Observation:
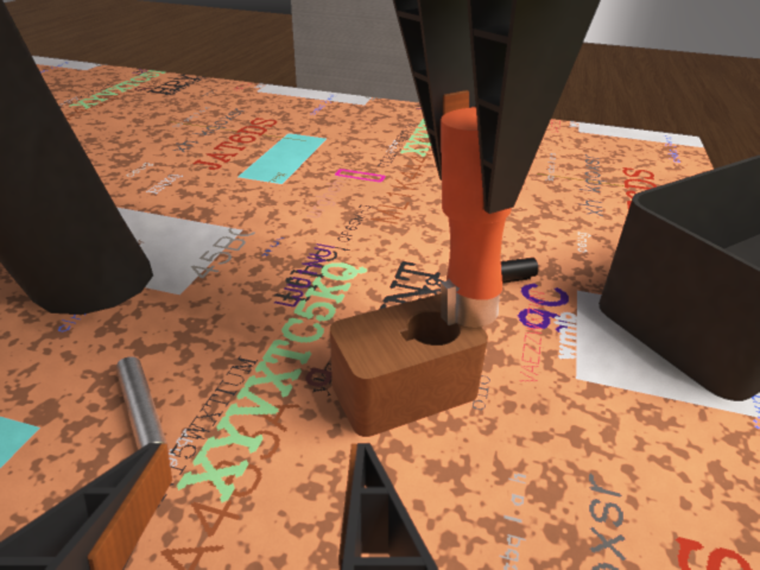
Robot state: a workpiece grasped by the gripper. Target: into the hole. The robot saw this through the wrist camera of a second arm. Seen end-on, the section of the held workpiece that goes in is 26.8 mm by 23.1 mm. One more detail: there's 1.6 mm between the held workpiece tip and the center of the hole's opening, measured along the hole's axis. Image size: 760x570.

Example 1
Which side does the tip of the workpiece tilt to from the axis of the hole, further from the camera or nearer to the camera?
Nearer
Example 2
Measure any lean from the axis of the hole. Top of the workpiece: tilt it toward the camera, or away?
Toward
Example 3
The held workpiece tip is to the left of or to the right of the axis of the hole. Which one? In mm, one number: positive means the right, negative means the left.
17
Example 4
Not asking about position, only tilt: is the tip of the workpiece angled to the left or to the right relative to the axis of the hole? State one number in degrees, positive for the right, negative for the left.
5
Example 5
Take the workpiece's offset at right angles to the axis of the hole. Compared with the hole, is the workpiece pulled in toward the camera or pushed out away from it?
Pushed out
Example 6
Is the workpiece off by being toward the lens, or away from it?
Away from the lens, 12 mm.
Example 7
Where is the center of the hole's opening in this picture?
(433, 326)
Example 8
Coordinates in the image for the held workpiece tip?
(473, 312)
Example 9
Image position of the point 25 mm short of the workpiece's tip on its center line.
(474, 267)
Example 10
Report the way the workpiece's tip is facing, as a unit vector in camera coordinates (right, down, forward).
[0.06, 0.84, 0.54]
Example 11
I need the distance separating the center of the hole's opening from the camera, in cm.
25.3 cm
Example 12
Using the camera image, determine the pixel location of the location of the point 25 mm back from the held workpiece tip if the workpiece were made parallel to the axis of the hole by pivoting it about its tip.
(479, 268)
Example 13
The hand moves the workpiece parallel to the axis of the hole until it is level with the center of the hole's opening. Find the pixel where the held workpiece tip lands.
(472, 315)
